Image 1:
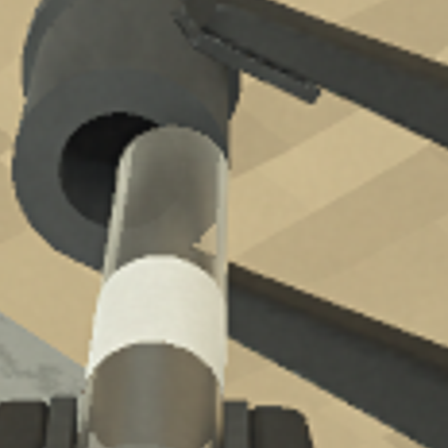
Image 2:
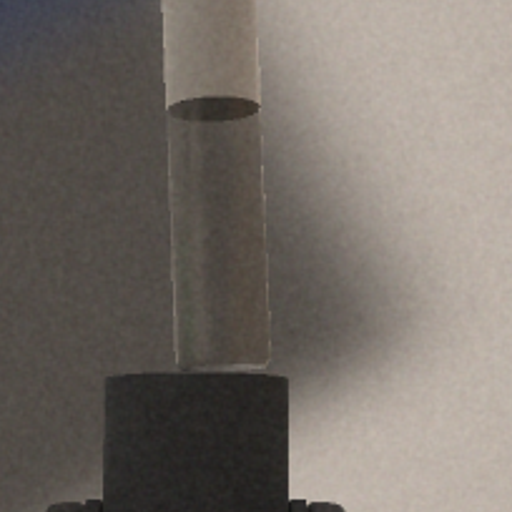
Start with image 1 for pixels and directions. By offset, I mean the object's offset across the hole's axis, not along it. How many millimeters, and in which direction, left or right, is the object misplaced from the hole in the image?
5 mm, right
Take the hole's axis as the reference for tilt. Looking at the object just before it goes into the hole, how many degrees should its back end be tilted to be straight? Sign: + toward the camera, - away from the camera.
+2°
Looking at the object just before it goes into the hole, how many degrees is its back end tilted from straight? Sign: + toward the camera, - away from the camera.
-2°
